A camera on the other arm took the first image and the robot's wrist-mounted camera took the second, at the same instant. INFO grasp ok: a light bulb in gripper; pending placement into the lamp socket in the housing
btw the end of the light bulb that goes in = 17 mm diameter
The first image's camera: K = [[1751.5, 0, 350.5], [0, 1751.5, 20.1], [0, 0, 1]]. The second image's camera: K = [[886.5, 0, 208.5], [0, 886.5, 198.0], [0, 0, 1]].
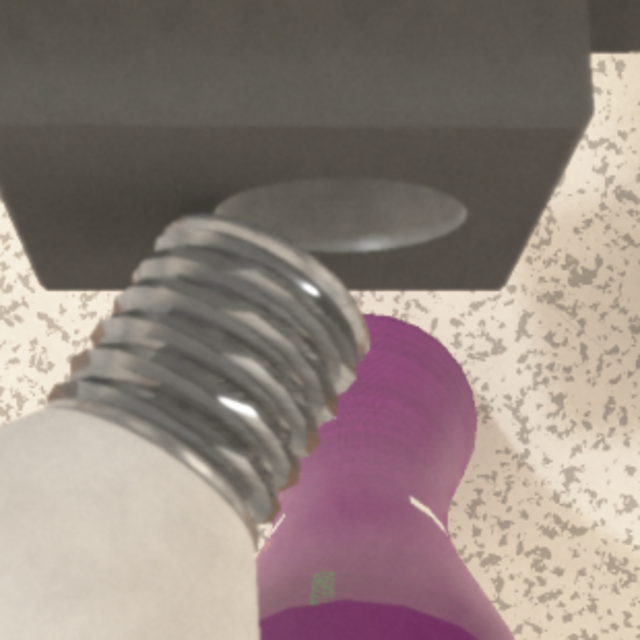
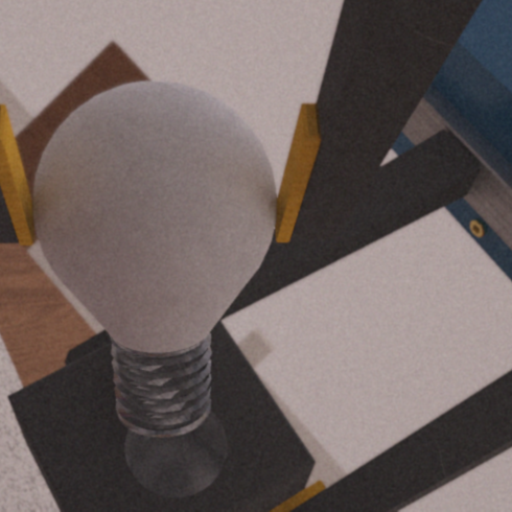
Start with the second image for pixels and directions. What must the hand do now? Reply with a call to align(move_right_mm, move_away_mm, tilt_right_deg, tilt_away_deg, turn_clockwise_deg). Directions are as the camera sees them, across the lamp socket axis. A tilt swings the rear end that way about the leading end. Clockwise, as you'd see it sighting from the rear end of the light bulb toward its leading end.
align(2.1, -4.6, 1, -33, 0)
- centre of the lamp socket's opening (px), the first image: (339, 217)
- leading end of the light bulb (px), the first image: (268, 289)
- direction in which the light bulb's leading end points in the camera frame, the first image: [0.46, -0.68, 0.58]
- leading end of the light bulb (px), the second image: (163, 409)
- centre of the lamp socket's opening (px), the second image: (176, 445)
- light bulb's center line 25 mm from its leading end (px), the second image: (158, 282)
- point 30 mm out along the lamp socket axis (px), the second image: (176, 377)
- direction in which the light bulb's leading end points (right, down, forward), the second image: [0.01, 0.92, 0.39]
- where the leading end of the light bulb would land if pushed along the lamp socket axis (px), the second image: (164, 420)
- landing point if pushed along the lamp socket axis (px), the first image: (268, 215)
